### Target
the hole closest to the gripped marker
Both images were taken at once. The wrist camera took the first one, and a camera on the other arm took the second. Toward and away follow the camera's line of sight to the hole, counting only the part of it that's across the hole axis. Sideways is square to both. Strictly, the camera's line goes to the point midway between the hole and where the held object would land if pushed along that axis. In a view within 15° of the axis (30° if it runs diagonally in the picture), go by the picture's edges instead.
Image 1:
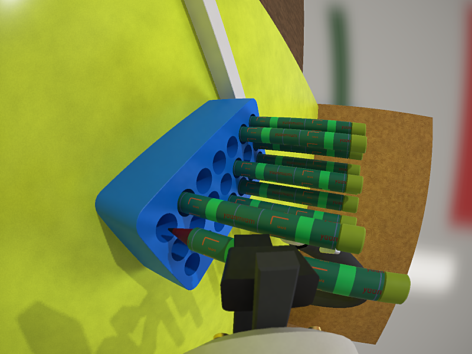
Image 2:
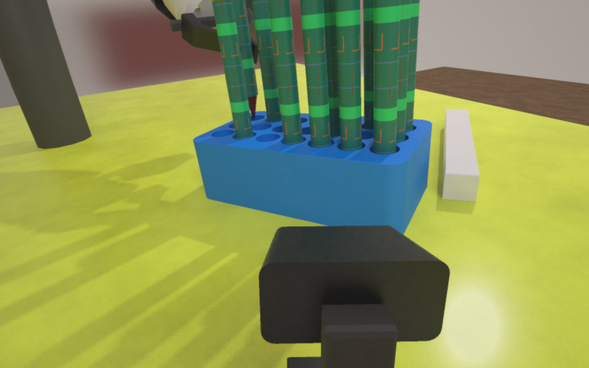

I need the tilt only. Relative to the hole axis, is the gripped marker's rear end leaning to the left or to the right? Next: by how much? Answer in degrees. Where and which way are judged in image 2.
0 deg
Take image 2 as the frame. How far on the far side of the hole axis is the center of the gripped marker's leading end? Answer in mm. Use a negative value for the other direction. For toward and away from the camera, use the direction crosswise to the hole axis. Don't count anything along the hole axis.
-1
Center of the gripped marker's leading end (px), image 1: [168, 229]
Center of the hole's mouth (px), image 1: [167, 228]
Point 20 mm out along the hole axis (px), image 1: [190, 236]
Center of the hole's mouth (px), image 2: [254, 118]
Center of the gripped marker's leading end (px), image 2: [254, 118]
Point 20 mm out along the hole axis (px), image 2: [251, 97]
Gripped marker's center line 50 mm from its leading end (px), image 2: [246, 64]
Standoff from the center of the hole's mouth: 0 mm
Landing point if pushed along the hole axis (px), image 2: [254, 118]
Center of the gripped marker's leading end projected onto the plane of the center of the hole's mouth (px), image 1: [168, 229]
